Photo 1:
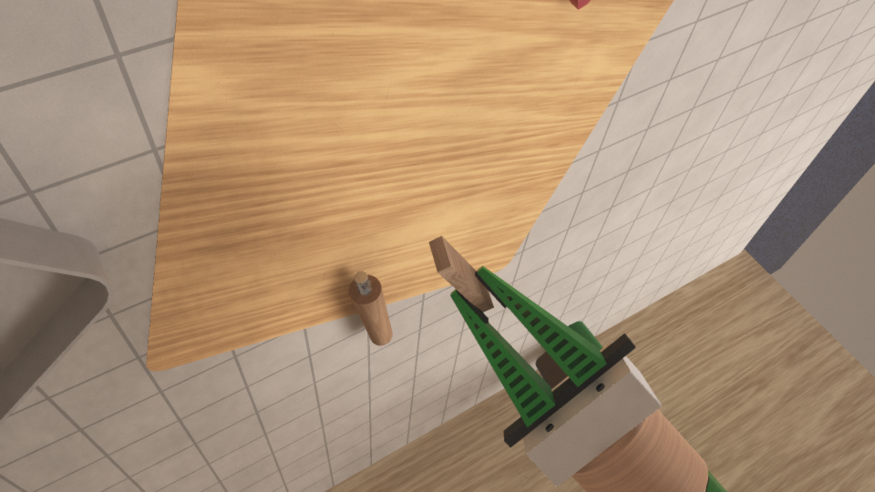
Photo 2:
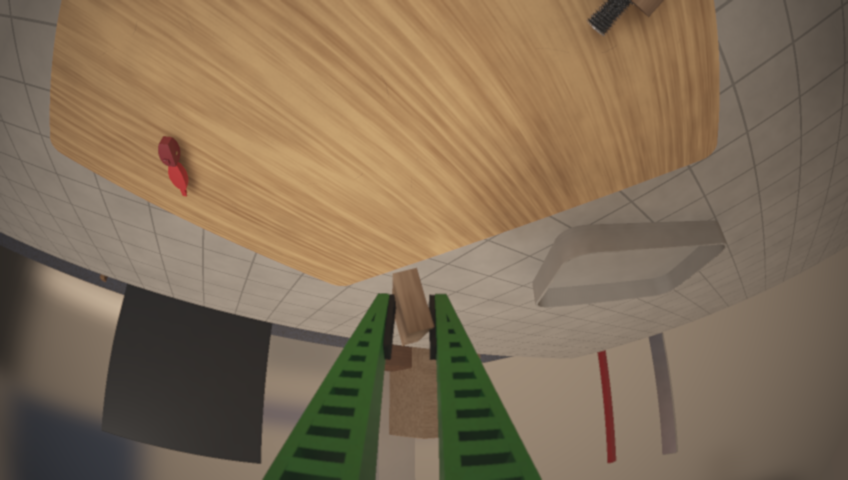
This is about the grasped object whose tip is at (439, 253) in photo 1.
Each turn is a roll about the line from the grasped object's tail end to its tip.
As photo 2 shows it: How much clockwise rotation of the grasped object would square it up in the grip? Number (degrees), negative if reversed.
16
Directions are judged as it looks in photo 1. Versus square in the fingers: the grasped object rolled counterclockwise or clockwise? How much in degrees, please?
Clockwise, 16 degrees
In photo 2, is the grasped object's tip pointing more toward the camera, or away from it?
Away
